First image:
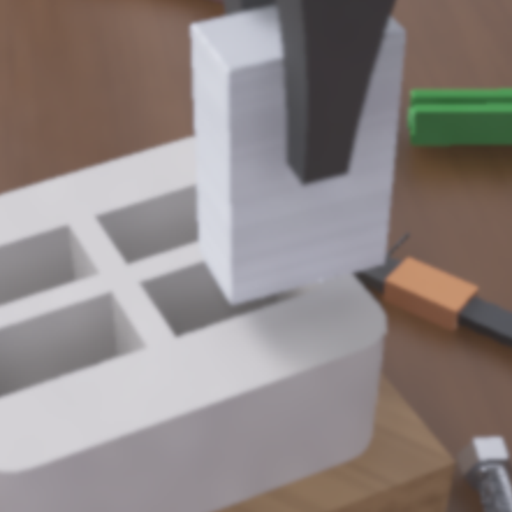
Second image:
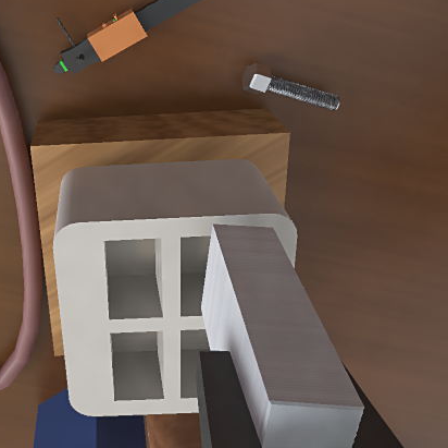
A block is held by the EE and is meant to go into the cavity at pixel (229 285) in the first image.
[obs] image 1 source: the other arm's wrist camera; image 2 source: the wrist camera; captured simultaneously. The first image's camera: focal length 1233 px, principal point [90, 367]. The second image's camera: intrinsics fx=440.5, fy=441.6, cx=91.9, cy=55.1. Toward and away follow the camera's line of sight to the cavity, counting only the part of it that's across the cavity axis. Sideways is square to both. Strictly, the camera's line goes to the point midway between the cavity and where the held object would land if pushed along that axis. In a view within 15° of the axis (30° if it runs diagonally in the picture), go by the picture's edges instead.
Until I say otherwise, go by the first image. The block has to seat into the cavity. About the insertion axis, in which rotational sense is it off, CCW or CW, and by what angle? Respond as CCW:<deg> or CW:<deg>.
CW:5
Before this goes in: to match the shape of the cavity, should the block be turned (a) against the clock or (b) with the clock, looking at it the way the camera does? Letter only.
a
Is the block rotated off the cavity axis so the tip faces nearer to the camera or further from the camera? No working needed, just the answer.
Nearer
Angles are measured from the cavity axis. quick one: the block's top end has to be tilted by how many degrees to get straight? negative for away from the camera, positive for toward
+2°
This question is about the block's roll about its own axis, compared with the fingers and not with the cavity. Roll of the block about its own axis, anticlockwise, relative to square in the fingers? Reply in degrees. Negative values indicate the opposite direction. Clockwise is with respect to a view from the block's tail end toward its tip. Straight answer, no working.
0
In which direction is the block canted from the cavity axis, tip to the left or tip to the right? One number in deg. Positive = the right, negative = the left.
1
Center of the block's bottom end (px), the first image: [290, 259]
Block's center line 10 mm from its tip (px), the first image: [292, 203]
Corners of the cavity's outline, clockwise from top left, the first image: [138, 282], [279, 235], [322, 287], [175, 338]
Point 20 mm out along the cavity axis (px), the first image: [230, 177]
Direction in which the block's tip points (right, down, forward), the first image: [0.09, 0.73, 0.68]
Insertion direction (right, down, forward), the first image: [0.07, 0.70, 0.71]
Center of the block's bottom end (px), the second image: [235, 268]
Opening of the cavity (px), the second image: [208, 277]
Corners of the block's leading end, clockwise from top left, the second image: [212, 223], [272, 226], [256, 310], [200, 306]
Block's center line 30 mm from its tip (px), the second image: [284, 410]
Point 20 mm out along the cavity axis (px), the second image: [232, 354]
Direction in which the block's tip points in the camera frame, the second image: [0.05, -0.30, 0.95]
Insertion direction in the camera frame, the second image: [0.01, -0.30, 0.95]
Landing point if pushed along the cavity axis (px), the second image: [228, 250]
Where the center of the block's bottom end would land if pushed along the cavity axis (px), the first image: [289, 287]
